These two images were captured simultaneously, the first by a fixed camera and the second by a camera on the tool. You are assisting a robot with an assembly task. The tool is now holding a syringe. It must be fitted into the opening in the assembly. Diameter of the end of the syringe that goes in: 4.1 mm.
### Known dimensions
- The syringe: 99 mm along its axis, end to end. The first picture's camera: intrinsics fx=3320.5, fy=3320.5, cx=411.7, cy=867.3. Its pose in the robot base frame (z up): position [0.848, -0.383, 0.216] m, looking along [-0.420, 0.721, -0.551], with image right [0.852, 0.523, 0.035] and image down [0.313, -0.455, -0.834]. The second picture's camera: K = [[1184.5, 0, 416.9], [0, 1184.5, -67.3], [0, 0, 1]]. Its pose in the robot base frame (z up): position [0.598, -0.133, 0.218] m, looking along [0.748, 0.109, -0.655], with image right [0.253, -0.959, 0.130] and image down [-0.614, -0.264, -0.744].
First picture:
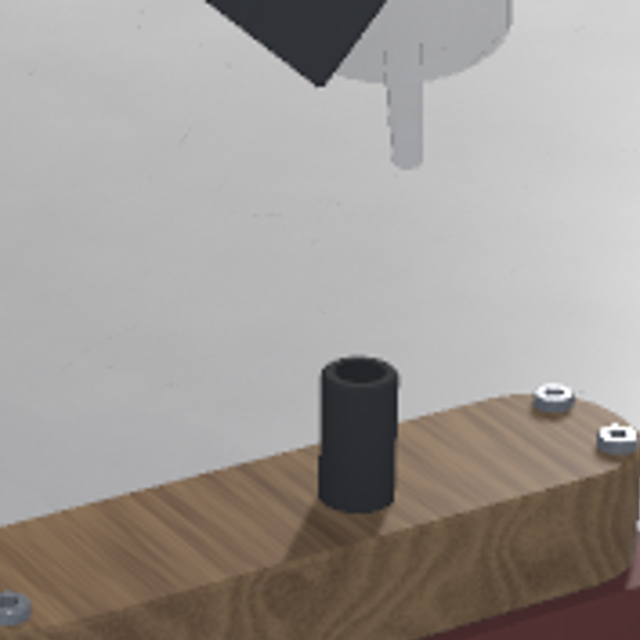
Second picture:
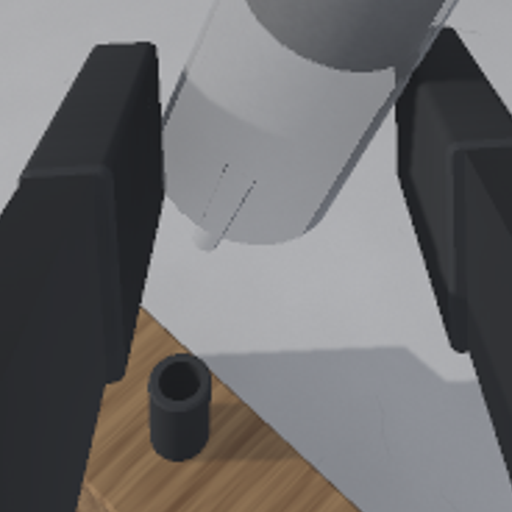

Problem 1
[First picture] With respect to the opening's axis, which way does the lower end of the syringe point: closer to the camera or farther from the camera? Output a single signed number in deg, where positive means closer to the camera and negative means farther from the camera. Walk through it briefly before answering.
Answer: If it were straight, the syringe would be seen about 69° from end-on
It's seen about 54° from end-on
Its back end leans 69 - 54 = 15° closer to the camera, so its lower end points farther from the camera
Answer: -15
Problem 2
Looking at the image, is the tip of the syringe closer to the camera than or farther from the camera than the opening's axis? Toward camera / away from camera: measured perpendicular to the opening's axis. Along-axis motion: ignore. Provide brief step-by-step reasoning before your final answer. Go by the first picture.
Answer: The first picture: lower end at (408, 159), opening at (360, 371)
The second picture: lower end at (205, 240), opening at (179, 380)
Let g be the gap along the axis, d the offset away from the first picture's camera, and s the offset to the right in the first picture
s ≈ 4.4 mm
In the first picture it looks 21.9 mm out along the axis: 0.91 g + 0.42 d = 21.9
In the second picture it looks 3.2 mm across the axis (right is positive): -0.99 d - 0.14 s = 3.2
Solving: g = 25.8 mm, d = -3.9 mm
Answer: closer
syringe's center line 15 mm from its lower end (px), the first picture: (402, 37)
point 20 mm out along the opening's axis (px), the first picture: (364, 198)
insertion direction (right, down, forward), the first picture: [-0.03, 0.83, 0.55]
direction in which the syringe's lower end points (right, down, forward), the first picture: [0.04, 0.66, 0.75]
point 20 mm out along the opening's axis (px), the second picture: (179, 301)
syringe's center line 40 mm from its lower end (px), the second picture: (312, 36)
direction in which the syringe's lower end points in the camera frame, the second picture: [-0.39, 0.69, 0.61]
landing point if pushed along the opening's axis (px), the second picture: (203, 346)
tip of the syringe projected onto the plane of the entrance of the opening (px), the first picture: (400, 388)
